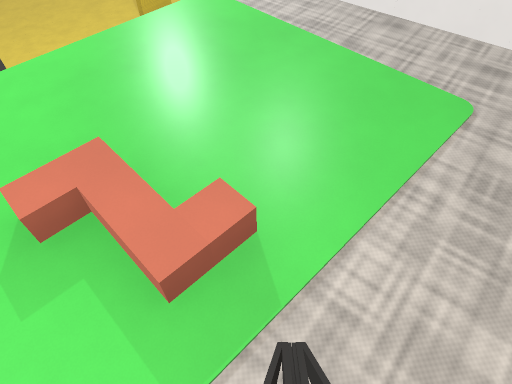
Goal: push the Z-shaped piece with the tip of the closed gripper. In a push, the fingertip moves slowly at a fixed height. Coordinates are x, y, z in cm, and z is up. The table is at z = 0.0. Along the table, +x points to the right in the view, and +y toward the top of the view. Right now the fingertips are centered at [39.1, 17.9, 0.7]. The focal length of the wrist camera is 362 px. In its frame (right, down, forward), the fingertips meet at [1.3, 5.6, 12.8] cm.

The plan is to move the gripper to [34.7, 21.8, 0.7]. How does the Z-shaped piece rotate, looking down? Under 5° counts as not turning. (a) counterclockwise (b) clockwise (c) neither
c

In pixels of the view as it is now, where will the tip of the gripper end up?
[180, 254]

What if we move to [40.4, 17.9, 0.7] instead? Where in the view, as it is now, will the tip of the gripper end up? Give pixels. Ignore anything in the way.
[328, 348]

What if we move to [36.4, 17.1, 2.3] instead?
[208, 360]

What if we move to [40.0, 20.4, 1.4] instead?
[310, 276]
